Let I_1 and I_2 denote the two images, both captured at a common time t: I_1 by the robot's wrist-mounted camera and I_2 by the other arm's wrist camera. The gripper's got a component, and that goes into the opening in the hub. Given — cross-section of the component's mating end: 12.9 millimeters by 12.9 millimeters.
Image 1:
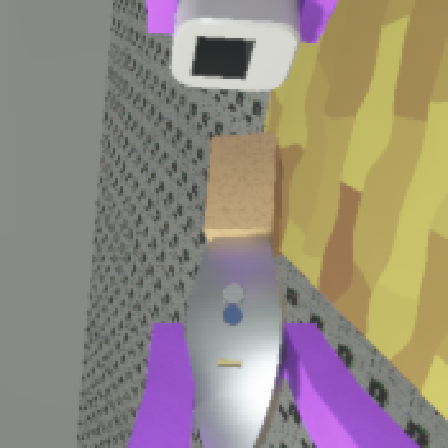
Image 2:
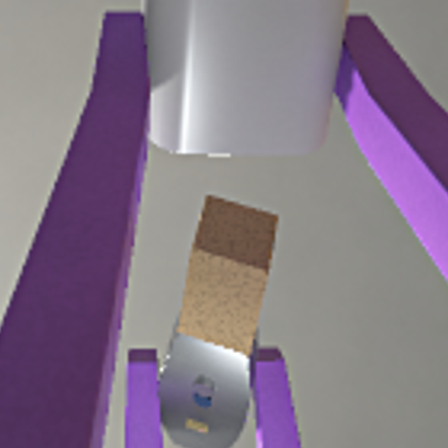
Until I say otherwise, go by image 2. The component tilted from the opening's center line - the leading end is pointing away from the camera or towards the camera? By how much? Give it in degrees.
Towards, 2 degrees
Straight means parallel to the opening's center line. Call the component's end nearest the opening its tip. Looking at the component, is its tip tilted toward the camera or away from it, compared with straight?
toward
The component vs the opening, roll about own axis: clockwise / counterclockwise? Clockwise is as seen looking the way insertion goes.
Counterclockwise
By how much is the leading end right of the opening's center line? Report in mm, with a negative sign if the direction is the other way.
+6
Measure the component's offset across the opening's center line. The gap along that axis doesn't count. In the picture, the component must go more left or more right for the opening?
More left
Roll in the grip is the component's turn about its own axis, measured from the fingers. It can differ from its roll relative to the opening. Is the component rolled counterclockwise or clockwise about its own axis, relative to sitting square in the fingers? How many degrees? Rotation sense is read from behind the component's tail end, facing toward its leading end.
Counterclockwise, 17 degrees
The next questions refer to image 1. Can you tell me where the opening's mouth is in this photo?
[221, 58]
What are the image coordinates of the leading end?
[248, 151]
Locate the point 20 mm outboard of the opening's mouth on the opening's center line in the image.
[220, 127]
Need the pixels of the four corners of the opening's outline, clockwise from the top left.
[196, 35], [256, 39], [245, 79], [190, 76]
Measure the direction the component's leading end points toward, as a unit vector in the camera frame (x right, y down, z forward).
[0.15, -0.89, 0.44]
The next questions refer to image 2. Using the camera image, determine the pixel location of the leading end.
[236, 231]
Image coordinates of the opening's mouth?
[212, 108]
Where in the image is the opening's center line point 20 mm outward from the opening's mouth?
[204, 202]
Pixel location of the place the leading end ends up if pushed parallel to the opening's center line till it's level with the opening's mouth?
[249, 110]
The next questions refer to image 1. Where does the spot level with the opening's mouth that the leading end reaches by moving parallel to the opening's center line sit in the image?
[247, 59]
